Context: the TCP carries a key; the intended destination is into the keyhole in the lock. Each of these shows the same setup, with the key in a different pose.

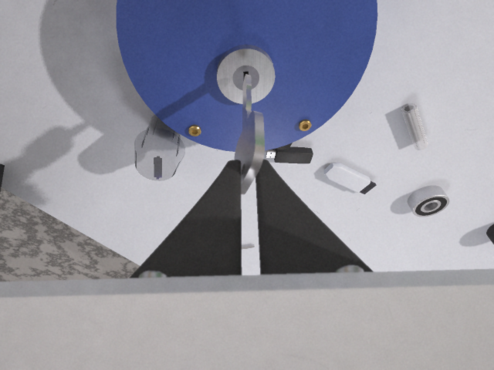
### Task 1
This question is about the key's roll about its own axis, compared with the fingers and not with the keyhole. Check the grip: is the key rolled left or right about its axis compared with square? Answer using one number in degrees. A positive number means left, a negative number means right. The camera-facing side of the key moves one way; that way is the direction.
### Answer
-19
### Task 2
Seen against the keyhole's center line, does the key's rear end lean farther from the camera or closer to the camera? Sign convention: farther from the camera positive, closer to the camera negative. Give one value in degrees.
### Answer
8
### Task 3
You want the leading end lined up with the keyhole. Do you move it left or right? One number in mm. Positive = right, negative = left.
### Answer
-0.7
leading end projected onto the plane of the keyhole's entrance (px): x=246, y=69
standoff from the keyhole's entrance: 6.4 mm

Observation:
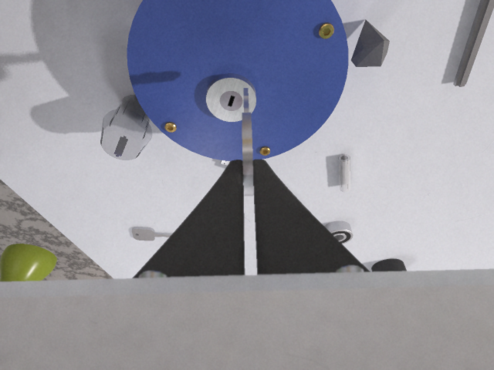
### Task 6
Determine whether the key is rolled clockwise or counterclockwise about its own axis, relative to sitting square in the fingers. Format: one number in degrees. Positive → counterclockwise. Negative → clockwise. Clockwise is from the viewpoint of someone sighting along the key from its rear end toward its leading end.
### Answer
0
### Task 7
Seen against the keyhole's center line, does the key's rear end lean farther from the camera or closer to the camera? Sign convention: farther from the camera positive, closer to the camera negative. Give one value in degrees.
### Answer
-1
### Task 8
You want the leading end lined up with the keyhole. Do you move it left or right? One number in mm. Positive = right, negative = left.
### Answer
-7.2
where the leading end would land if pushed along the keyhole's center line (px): x=245, y=70
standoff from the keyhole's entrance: 17.9 mm

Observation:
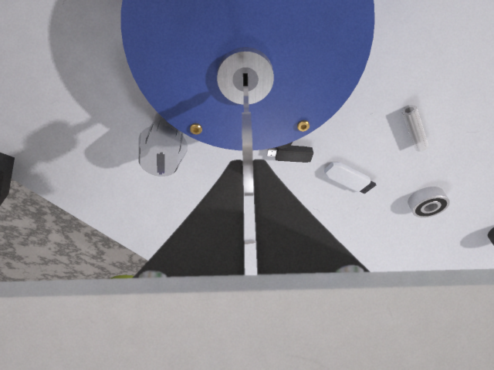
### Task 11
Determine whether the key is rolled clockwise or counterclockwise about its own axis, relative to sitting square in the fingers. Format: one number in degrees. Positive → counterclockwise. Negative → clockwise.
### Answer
0
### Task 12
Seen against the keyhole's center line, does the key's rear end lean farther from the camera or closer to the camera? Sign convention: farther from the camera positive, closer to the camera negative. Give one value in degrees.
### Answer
0
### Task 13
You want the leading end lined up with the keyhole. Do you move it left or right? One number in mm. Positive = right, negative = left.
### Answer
0.0
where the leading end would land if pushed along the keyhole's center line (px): x=245, y=79
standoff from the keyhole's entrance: 9.3 mm
